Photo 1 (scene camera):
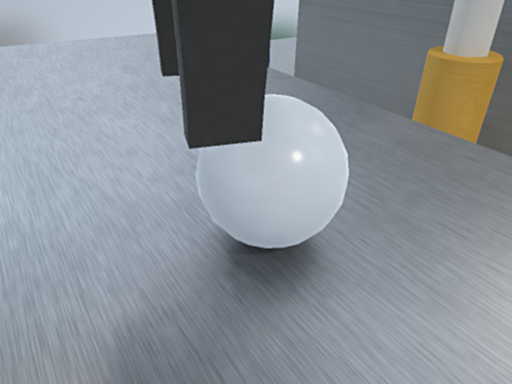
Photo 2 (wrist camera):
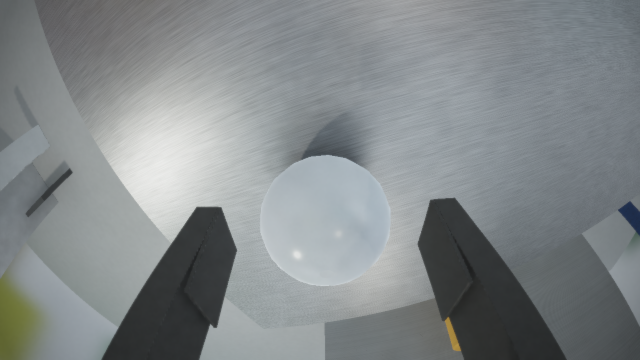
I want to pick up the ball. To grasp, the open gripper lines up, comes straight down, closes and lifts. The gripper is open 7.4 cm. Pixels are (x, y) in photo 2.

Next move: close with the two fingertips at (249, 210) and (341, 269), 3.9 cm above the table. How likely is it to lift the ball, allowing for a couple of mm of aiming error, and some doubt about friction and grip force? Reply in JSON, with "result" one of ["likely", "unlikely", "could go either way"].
{"result": "likely"}
